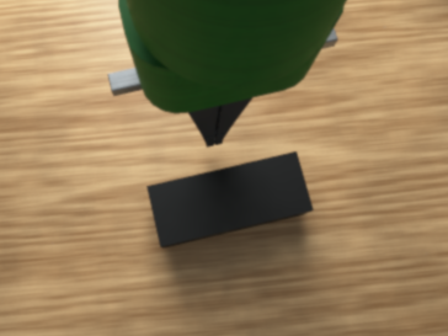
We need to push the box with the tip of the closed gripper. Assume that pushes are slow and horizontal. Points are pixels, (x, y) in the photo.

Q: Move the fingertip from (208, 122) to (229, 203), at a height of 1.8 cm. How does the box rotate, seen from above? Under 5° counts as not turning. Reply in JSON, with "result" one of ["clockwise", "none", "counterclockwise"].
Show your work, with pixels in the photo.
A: In the photo, it goes mostly down.
The center of mass is at (227, 201).
The push's line passes through the center of mass.
Pushing down, through the center of mass, slides it with almost no turn.
Answer: {"result": "none"}
